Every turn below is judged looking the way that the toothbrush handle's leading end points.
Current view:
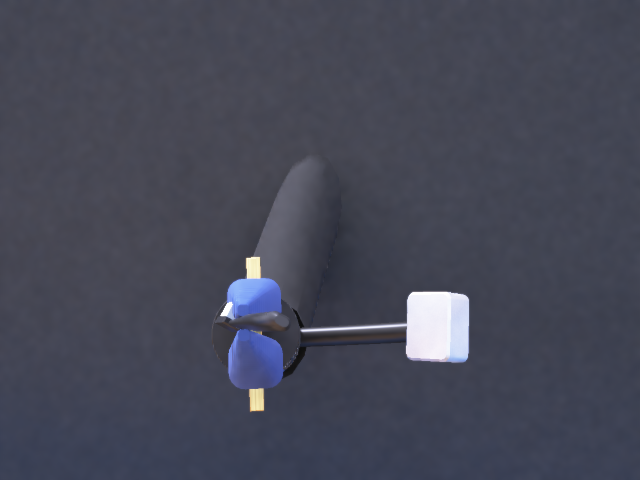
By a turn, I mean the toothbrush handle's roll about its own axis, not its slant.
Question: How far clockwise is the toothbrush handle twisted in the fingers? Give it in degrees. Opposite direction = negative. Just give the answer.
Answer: -29
